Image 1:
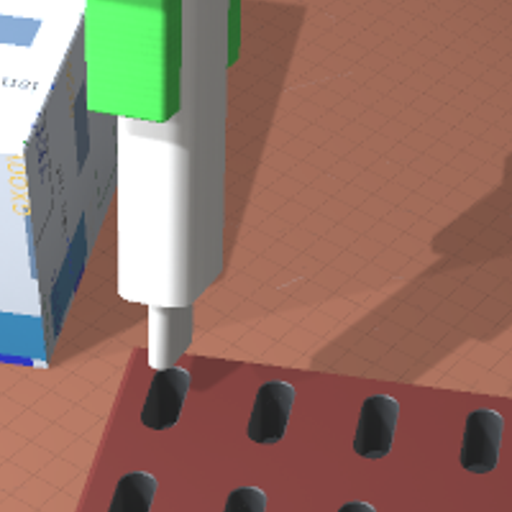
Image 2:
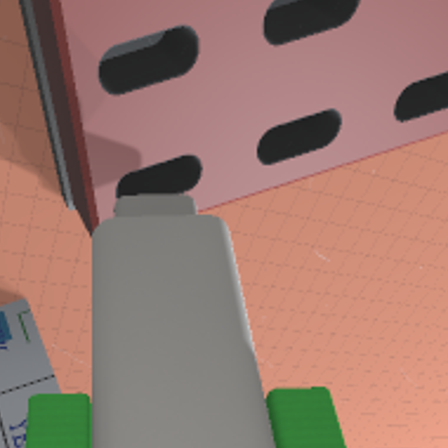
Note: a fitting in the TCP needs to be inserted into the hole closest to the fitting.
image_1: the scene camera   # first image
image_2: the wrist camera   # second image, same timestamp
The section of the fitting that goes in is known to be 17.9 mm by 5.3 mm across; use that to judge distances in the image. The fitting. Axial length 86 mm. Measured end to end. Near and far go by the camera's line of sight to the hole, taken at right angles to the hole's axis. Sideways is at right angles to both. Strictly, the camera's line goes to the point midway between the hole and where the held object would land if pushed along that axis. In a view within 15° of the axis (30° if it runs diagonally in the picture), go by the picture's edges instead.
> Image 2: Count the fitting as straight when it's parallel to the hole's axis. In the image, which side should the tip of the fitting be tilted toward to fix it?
Left
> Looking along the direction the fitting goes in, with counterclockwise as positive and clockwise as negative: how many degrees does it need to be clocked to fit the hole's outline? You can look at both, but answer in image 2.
7.5°
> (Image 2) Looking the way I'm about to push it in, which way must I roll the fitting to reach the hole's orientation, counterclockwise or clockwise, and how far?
Counterclockwise, 7.5°.
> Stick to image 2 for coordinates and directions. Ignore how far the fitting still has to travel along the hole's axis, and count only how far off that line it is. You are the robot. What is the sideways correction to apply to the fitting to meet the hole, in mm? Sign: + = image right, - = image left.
+3.7 mm
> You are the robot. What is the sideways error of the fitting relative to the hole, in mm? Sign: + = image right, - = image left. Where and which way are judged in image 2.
-3.7 mm
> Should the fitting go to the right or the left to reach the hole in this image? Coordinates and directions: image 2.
The right
